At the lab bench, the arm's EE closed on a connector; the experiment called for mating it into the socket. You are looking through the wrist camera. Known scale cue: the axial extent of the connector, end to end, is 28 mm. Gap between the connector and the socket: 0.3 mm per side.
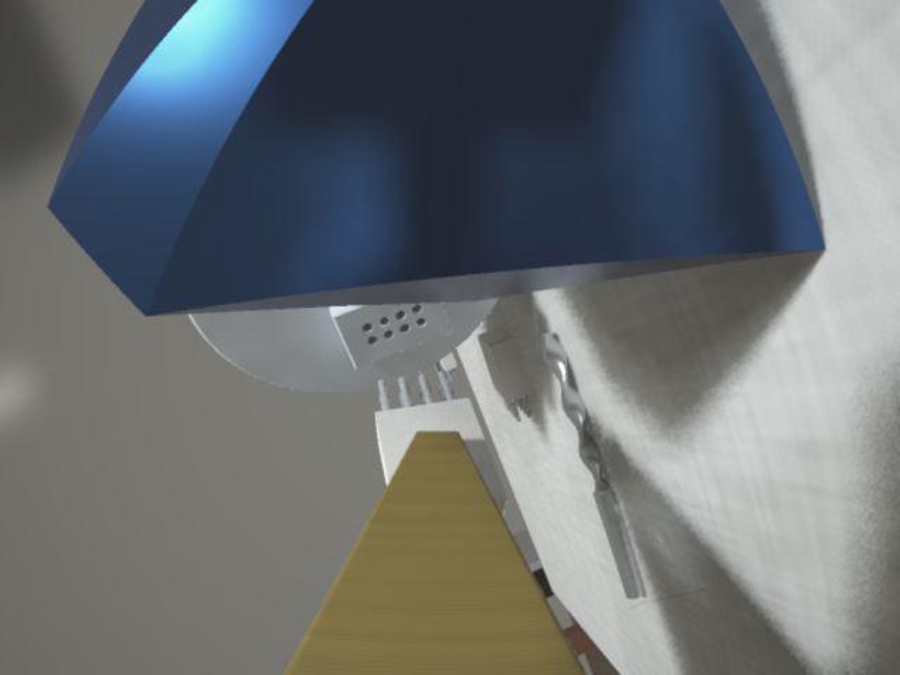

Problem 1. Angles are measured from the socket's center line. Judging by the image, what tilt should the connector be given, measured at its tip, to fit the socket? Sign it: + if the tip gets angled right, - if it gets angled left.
-5°

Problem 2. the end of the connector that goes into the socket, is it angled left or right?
right

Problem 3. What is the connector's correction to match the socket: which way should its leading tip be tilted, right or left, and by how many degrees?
Left, 5 degrees

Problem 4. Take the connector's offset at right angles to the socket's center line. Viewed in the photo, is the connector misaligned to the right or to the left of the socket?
Left

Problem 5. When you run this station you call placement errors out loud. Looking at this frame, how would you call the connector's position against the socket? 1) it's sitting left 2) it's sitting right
1

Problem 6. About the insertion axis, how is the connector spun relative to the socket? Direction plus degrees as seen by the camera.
CW 13°

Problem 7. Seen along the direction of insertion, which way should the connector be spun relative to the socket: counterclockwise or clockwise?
It should be spun counterclockwise.

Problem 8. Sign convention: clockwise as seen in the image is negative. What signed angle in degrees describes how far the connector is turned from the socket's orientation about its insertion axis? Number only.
-13
